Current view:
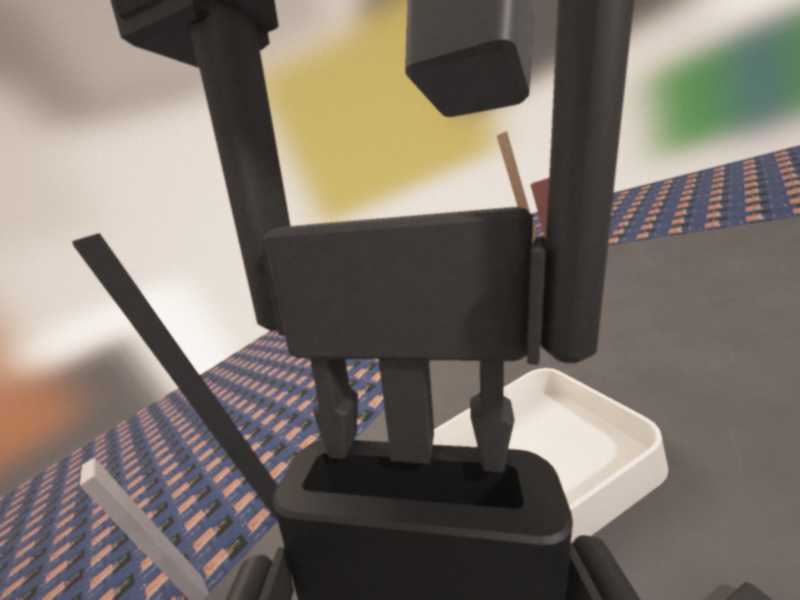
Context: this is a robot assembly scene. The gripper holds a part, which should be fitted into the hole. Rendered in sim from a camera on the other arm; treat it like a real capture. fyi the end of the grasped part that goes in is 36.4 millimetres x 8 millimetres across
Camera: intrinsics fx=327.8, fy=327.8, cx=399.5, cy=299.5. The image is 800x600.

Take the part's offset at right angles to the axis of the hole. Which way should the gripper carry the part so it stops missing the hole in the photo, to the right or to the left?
It should carry it to the left.

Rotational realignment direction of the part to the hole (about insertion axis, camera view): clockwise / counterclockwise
counterclockwise

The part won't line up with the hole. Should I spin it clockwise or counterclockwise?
Spin it 2° counterclockwise.

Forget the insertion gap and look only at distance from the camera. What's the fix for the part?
Move it toward the camera.

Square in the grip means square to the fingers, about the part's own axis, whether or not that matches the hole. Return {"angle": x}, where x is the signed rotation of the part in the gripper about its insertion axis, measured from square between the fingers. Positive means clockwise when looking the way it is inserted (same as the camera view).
{"angle": -11}

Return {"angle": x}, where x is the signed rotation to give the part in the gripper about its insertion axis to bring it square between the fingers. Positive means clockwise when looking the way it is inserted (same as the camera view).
{"angle": 11}
